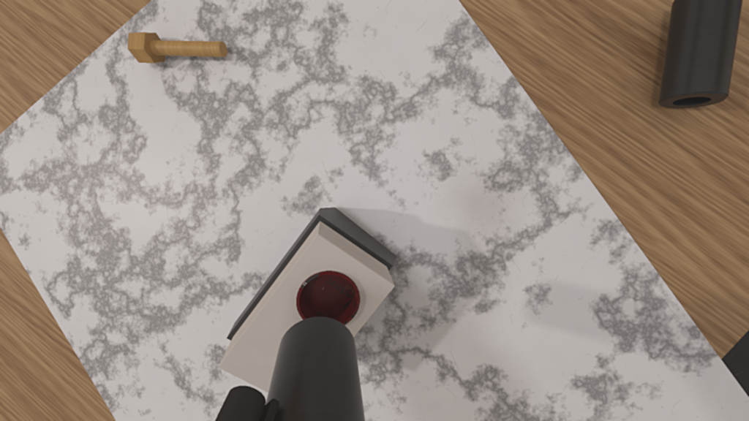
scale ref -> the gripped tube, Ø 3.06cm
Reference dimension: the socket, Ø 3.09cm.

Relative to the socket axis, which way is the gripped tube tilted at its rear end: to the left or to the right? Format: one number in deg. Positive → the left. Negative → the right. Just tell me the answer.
-0.7
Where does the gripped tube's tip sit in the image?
(317, 350)
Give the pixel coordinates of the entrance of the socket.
(328, 301)
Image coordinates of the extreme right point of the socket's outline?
(357, 301)
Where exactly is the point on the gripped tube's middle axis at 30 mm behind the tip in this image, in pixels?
(314, 413)
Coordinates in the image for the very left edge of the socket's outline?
(298, 301)
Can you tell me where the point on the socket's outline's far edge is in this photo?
(327, 327)
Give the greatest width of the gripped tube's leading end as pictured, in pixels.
77 px
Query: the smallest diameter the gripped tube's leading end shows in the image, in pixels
66 px
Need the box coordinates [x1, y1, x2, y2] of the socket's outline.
[299, 274, 357, 327]
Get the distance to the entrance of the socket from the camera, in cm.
17.8 cm
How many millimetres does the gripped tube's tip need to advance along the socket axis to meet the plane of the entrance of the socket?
41.7 mm
